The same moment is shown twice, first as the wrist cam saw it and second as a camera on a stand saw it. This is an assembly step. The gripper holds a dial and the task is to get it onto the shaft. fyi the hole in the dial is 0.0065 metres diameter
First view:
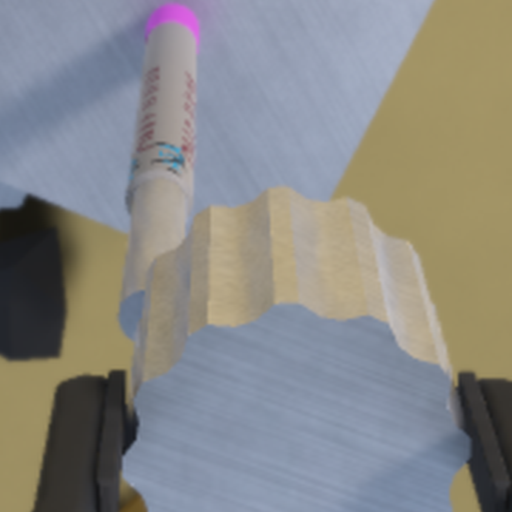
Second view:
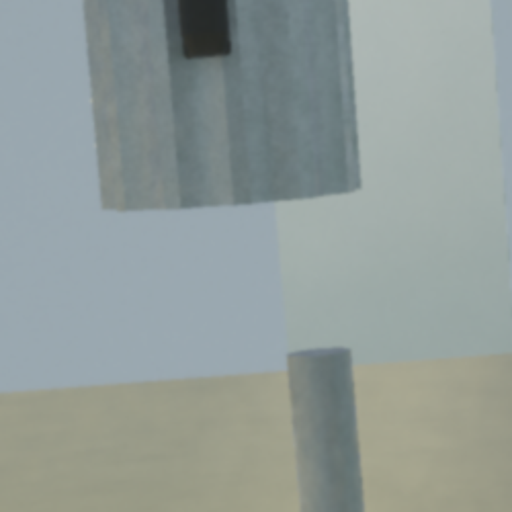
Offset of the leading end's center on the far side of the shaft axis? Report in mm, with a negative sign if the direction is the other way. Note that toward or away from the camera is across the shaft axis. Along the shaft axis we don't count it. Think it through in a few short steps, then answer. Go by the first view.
The first view: leading end at (286, 323), shaft at (150, 317)
The second view: leading end at (231, 199), shaft at (318, 352)
Let g be the gap along the axis, d the offset away from the first view's camera, and s the offset to the right in the first view
s ≈ 12.5 mm
In the first view it looks -0.3 mm out along the axis: 0.45 g + 0.89 d - 0.08 s = -0.3
In the second view it looks 15.9 mm out along the axis: 0.99 g + 0.01 d + 0.11 s = 15.9
Solving: g = 14.7 mm, d = -6.7 mm
=> -6.7
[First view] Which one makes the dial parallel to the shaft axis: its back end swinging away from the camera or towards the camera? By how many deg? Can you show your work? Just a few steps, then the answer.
Leading end at (286, 323)
20 mm back along its center line: (295, 448)
If it were straight, that would be at (298, 445)
The difference has a component of 3.0 px away from the camera
At about 11.47 px/mm, that's 3.0 / 11.47 = 0.3 mm
Its back end leans asin(0.3 / 20) = 1° that way, so its leading end points towards the camera
=> 1° towards
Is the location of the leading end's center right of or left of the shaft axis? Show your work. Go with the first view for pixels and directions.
Leading end at (286, 323), shaft at (150, 317)
Gap along the axis ≈ 14.7 mm
Pushed straight on, it lands at (278, 253)
Its miss has a component of 129.0 px right
Scale that way ≈ 10.34 px/mm
Offset = 129.0 / 10.34 = 12.5 mm
=> Right
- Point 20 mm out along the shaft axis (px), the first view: (142, 423)
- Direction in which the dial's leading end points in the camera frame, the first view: [-0.01, -0.38, 0.92]
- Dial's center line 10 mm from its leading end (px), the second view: (223, 97)
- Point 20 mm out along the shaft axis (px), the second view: (299, 140)
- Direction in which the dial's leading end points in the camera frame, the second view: [0.08, 0.98, 0.18]
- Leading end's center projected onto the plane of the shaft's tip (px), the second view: (245, 345)
